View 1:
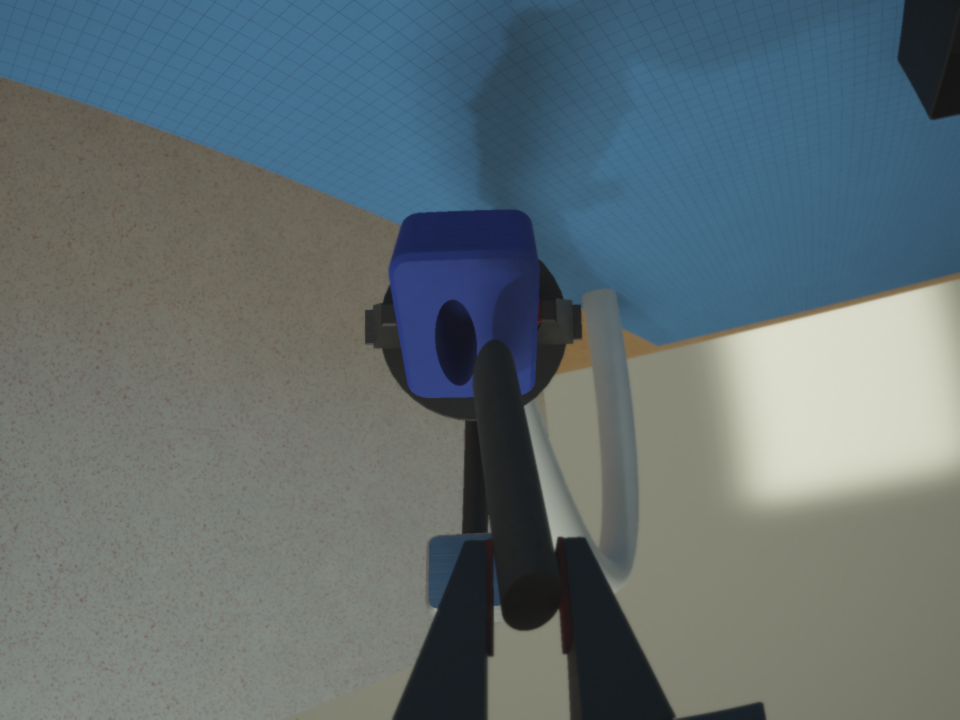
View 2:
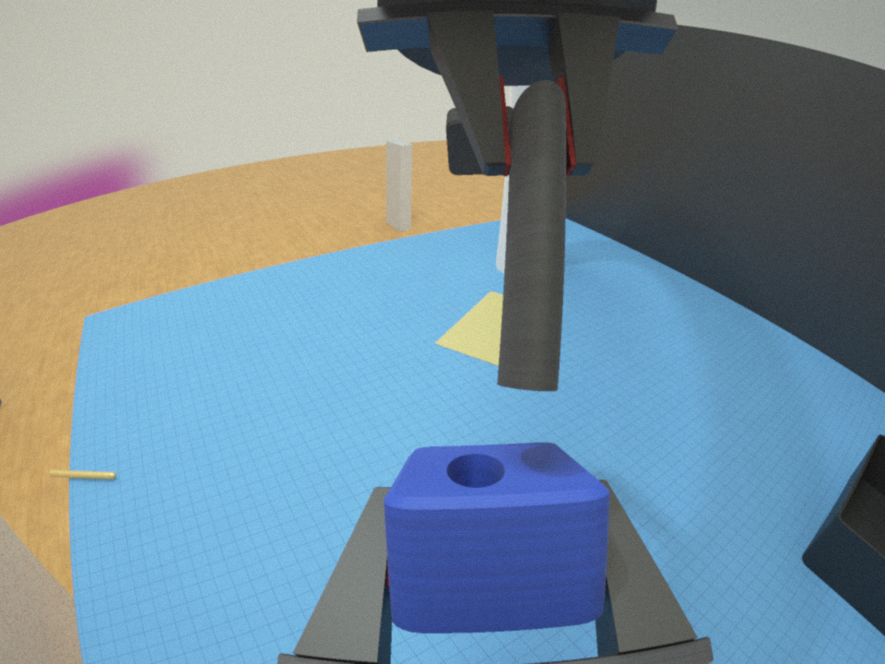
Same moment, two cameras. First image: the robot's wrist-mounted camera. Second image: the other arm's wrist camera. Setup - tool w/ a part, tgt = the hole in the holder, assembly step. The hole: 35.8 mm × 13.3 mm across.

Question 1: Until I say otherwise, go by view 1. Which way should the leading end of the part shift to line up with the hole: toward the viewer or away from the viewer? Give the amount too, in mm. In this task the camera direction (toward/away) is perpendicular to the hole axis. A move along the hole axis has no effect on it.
Away, 0.4 mm
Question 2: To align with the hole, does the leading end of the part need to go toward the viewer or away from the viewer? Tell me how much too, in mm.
Away, 0.4 mm
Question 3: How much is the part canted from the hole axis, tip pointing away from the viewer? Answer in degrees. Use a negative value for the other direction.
0
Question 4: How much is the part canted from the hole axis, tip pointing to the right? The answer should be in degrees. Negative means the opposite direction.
-6
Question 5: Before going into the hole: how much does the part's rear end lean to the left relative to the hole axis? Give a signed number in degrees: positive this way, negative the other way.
-6
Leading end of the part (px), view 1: (494, 386)
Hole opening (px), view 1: (456, 345)
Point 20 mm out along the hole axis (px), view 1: (453, 390)
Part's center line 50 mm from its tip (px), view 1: (520, 538)
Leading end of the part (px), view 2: (525, 386)
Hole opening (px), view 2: (475, 468)
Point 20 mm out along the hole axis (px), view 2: (472, 381)
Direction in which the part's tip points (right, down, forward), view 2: [-0.07, 1.00, -0.06]
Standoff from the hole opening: 18.4 mm
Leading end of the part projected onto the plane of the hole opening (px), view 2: (527, 466)
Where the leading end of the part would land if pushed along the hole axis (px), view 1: (494, 345)
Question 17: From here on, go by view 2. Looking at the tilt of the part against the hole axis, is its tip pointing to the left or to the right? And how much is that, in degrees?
Left, 6 deg
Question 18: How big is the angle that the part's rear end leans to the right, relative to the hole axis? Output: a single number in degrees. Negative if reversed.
+6
